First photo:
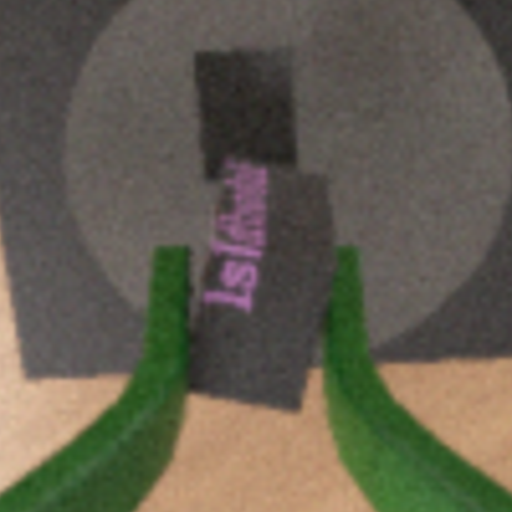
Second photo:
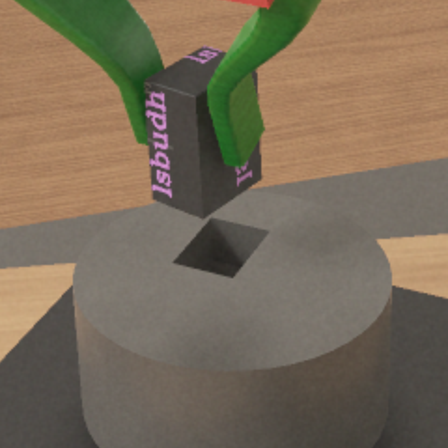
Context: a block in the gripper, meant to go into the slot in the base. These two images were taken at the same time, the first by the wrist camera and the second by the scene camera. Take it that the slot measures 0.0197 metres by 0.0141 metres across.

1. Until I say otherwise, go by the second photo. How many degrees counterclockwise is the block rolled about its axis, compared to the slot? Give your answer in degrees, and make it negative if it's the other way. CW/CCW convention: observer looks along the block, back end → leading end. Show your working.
Across its leading end, its midline runs from (182,181) to (233,200)
Matched to the slot, that would run from (178,184) to (237,196)
So it's rolled about 14° clockwise
Final answer: -14

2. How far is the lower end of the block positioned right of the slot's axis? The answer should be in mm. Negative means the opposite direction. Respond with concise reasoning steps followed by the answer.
Leading end at (207,190), slot at (221,246)
Gap along the axis ≈ 19.8 mm
Pushed straight in, it lands at (210,271)
Its miss has a component of 12.3 px left
Scale that way ≈ 4.73 px/mm
Offset = 12.3 / 4.73 = 2.6 mm
Final answer: -2.6

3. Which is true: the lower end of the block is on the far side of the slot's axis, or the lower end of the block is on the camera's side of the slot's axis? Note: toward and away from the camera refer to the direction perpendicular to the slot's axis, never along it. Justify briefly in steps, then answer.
The second photo: leading end at (207,190), slot at (221,246)
The first photo: leading end at (263,231), slot at (247,116)
Let g be the gap along the axis, d the offset away from the second photo's camera, and s the offset to the right in the second photo
s ≈ -2.6 mm
In the second photo it looks 11.5 mm out along the axis: 0.84 g + 0.55 d = 11.5
In the first photo it looks 14.9 mm out along the axis: 0.3 g - 0.82 d - 0.48 s = 14.9
Solving: g = 19.8 mm, d = -9.4 mm
Final answer: camera's side

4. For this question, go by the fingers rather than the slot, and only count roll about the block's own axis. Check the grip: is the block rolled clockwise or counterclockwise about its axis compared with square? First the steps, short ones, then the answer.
Across its leading end, its midline runs from (182,181) to (233,200)
Square in the fingers, that would run from (179,184) to (236,197)
So it's rolled about 11° clockwise
Final answer: clockwise

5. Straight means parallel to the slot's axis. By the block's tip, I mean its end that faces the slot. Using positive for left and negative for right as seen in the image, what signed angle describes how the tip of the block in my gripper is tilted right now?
-2°

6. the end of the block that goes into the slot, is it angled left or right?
right
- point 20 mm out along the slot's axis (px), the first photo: (246,164)
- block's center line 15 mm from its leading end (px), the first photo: (260,281)
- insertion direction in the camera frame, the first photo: [0.00, -0.42, 0.91]
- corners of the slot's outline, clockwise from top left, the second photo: (211,217), (270,231), (233,278), (171,263)
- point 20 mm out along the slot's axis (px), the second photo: (219,166)
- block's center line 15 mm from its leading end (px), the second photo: (203,125)
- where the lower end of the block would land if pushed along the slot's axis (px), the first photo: (262,178)
